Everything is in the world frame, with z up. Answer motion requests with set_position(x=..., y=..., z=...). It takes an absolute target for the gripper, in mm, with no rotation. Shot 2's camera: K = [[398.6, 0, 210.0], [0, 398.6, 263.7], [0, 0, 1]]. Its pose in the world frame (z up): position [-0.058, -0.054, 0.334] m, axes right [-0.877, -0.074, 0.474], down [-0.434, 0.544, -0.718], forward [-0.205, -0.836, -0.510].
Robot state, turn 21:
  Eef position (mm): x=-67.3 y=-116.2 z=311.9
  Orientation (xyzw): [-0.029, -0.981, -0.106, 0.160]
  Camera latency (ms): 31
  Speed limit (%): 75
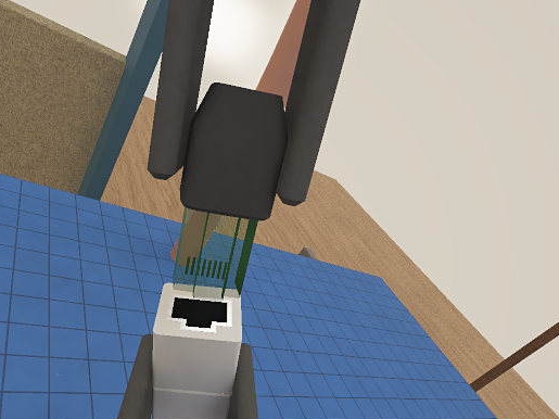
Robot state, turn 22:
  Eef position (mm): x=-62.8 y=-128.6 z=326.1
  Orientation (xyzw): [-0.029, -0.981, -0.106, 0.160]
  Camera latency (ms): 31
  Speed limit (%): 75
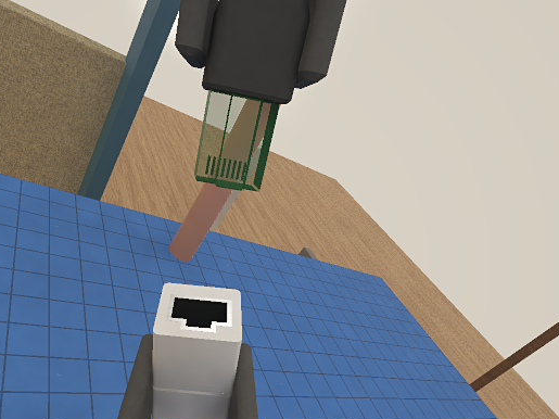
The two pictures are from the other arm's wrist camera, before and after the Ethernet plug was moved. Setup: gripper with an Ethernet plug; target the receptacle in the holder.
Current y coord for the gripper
-128.6 mm
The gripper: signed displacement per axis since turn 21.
x=4.5 y=-12.4 z=14.2
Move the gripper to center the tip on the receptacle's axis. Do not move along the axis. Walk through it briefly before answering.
Now at x=-62.8 y=-128.6 z=326.1
Move by x=2.1 y=2.5 z=-0.9
x: -62.8 + 2.1 = -60.7
y: -128.6 + 2.5 = -126.1
z: 326.1 - 0.9 = 325.2
=> set_position(x=-60.7, y=-126.1, z=325.2)
